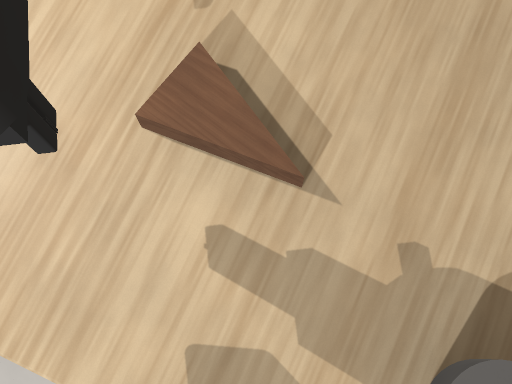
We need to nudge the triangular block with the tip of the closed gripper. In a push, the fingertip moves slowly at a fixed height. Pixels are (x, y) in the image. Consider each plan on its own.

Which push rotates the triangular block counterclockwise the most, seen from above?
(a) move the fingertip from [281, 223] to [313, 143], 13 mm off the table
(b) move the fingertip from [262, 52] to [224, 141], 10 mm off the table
(a)

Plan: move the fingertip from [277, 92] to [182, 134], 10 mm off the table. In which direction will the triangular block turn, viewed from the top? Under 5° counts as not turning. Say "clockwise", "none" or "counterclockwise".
clockwise

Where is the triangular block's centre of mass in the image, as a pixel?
[213, 116]

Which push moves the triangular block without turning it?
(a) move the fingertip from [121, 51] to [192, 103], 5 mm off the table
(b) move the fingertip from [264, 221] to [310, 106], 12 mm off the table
(a)

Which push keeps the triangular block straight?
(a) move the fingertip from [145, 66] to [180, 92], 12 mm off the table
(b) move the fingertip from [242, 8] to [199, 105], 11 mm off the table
(a)
